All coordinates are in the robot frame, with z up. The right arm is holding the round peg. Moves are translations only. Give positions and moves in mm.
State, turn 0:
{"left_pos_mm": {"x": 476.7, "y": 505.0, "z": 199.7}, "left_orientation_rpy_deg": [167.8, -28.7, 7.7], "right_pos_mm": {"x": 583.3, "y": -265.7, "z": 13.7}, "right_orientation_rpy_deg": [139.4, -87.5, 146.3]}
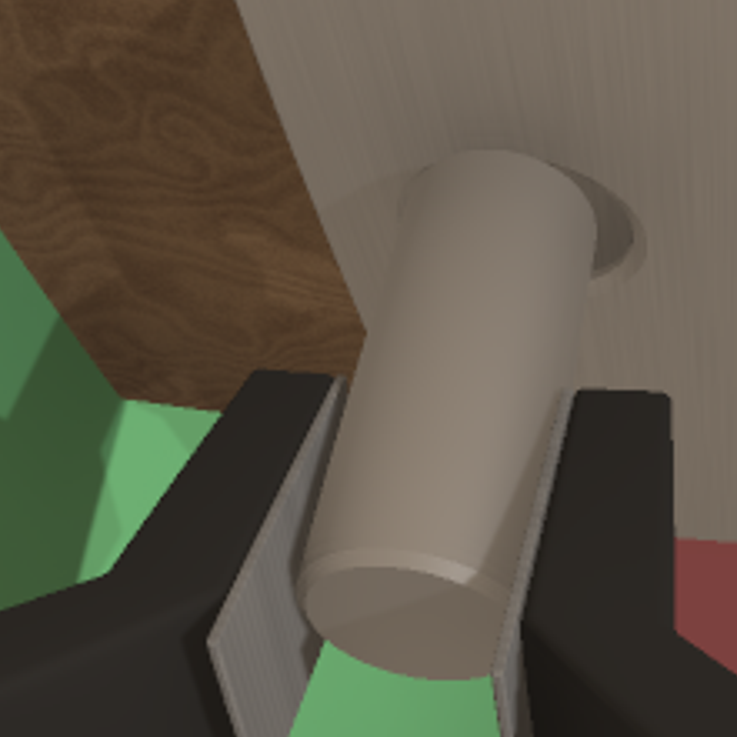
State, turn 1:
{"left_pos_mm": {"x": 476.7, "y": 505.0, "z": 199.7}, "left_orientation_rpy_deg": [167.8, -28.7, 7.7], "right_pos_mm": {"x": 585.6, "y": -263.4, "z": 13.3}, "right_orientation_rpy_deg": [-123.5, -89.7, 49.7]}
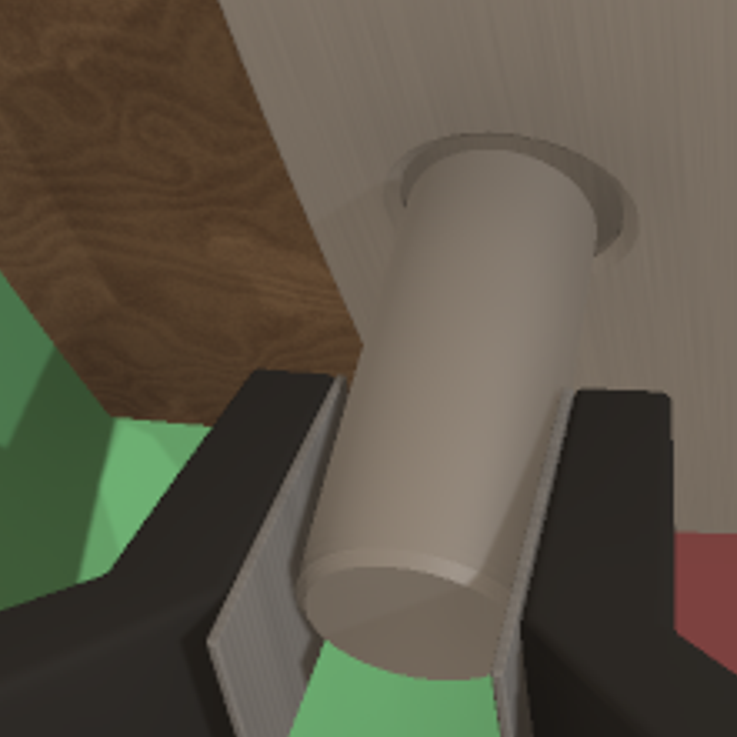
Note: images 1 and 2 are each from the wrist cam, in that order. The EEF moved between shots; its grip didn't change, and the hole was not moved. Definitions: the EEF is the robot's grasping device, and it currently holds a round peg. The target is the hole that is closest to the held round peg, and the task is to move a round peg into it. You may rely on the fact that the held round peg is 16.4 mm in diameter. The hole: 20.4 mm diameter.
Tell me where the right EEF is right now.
{"x": 585.6, "y": -263.4, "z": 13.3}
